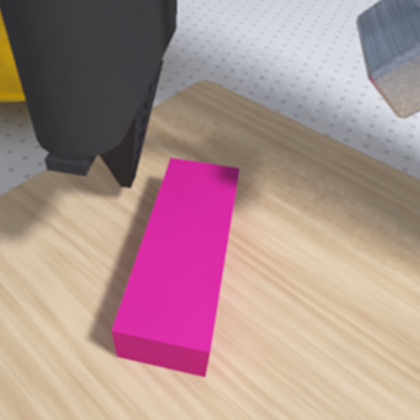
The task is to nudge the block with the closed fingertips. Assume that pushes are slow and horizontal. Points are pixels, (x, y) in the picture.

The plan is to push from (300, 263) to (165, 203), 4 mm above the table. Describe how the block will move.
It slides, and turns counterclockwise by about 40° (seen from above).

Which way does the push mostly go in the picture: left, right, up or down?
left
